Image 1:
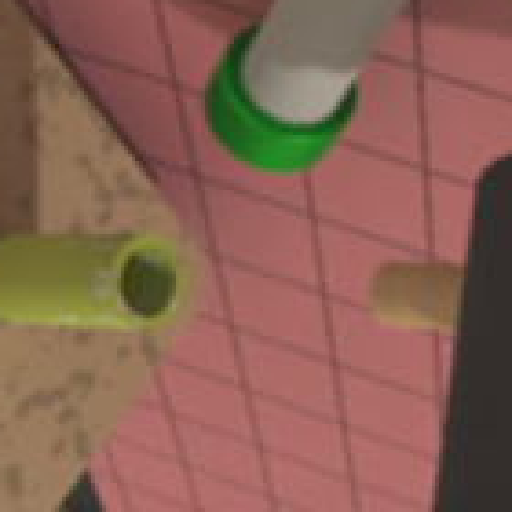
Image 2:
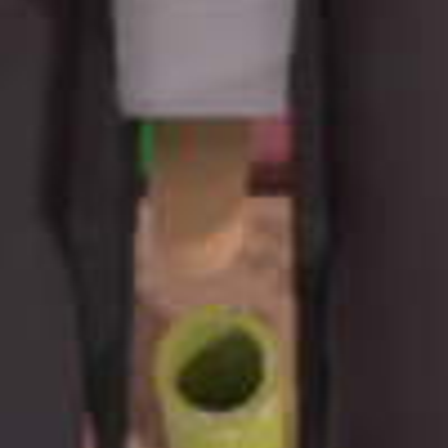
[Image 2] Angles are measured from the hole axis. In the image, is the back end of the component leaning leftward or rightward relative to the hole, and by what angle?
Rightward, 2.9°
